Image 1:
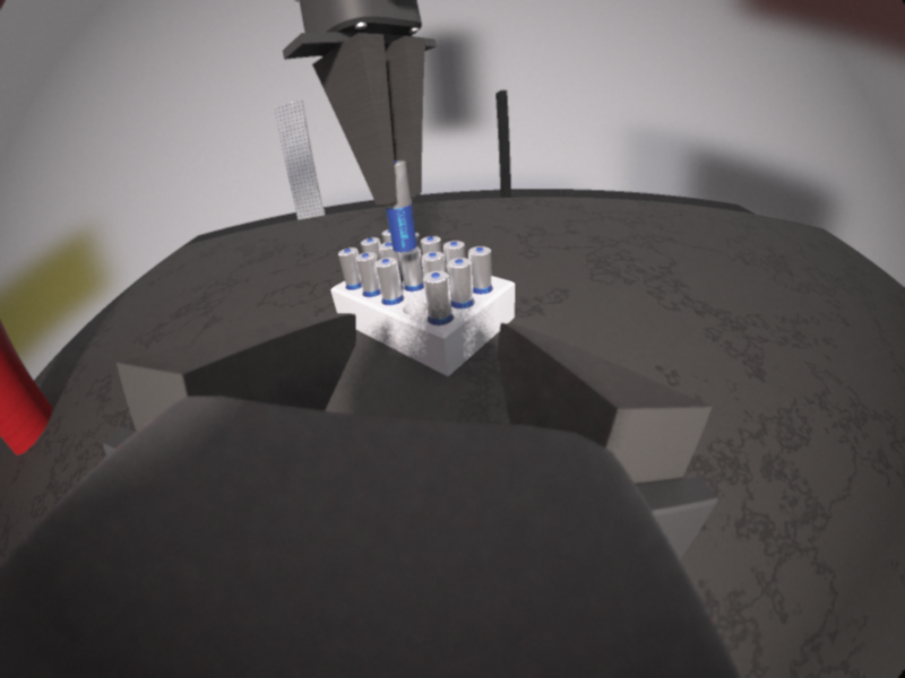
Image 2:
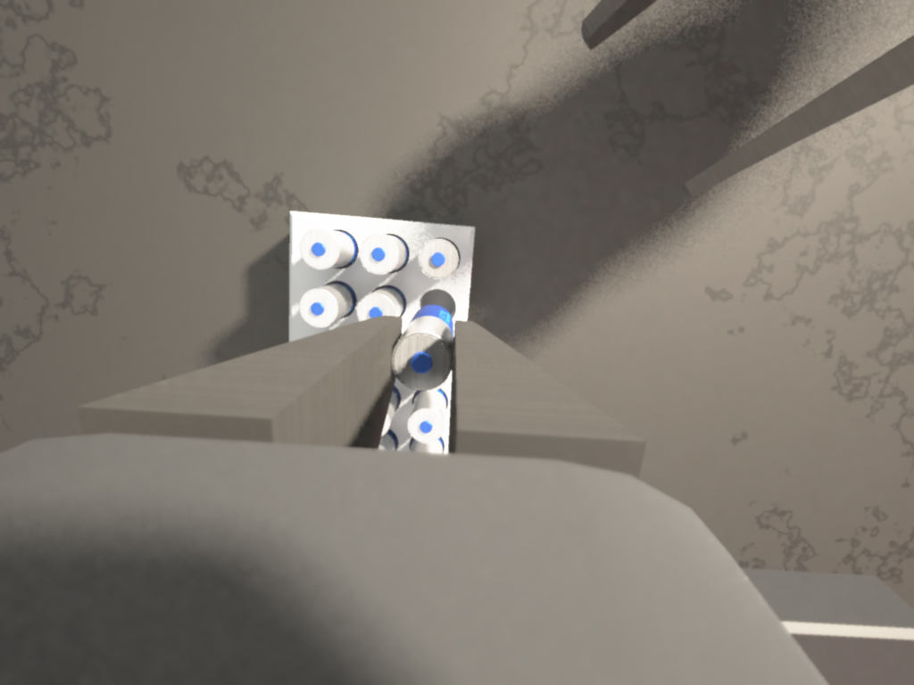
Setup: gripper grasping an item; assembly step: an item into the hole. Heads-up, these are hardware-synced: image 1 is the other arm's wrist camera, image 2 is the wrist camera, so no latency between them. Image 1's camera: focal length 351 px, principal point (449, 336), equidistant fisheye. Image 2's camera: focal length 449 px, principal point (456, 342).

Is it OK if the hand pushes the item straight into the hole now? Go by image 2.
Yes. It's lined up and straight, so slide it straight in.

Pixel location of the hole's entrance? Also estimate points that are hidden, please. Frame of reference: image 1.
(415, 308)

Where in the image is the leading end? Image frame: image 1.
(404, 248)

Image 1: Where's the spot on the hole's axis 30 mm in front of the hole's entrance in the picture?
(408, 265)

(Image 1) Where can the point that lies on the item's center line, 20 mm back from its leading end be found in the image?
(400, 215)

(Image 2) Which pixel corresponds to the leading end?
(432, 325)

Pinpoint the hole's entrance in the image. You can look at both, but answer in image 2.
(437, 308)

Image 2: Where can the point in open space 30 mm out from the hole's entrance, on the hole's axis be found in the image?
(433, 318)

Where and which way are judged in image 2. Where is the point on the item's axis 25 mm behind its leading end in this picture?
(428, 340)

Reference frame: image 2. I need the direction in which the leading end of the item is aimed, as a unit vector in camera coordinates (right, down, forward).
[0.00, -0.20, 0.98]

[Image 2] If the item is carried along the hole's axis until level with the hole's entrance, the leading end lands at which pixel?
(437, 309)

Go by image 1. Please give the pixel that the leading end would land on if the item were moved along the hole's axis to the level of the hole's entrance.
(414, 307)
